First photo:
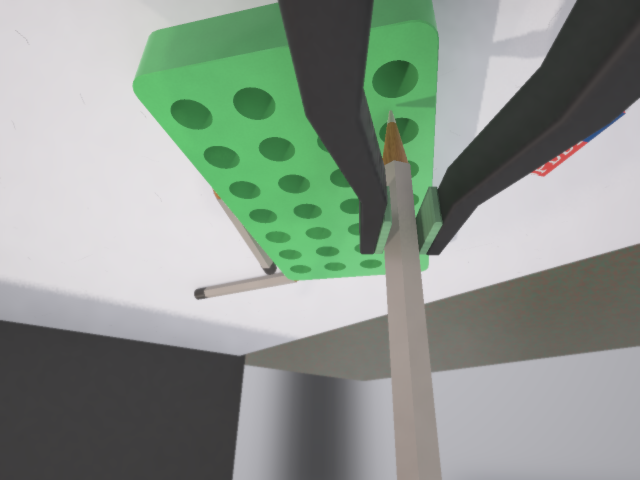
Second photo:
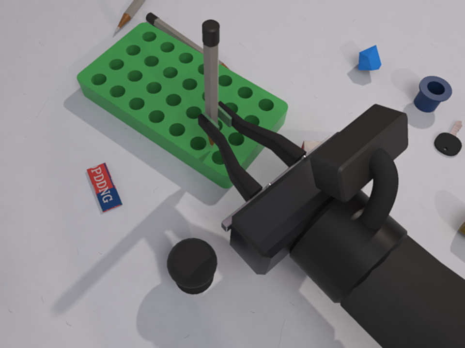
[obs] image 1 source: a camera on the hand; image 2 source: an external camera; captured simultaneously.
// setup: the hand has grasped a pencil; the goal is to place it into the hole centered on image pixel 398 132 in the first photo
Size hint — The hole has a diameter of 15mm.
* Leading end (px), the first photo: (390, 111)
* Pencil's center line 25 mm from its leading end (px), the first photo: (395, 168)
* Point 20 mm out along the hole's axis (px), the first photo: (403, 174)
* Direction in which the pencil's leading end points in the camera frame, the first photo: [0.02, -0.89, 0.45]
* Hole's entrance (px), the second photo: (198, 143)
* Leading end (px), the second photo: (212, 147)
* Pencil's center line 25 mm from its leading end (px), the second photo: (211, 131)
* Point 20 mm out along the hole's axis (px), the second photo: (197, 130)
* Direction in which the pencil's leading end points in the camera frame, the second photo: [-0.04, 0.49, 0.87]
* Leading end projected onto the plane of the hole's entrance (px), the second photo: (212, 149)
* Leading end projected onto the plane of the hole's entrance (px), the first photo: (390, 105)
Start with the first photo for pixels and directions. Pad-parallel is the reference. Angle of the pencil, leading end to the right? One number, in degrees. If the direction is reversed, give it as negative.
0
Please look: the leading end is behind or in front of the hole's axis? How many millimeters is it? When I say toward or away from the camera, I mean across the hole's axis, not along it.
13.9 mm in front
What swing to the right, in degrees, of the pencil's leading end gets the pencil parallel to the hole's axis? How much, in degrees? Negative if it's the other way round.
0
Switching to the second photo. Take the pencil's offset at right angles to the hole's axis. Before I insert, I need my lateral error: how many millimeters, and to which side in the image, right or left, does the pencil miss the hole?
12.2 mm, right
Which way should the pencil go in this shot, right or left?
It should go left.
